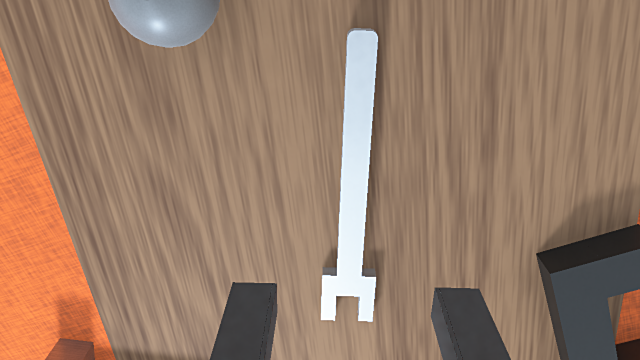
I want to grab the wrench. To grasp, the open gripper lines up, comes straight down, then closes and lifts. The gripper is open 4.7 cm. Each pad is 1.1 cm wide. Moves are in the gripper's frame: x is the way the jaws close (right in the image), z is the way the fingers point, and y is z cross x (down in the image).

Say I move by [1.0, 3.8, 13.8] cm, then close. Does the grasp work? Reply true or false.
true

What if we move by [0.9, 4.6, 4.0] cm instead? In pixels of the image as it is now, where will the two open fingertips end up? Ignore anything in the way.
[309, 327] and [423, 330]

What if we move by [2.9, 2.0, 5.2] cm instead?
[360, 258] and [473, 260]
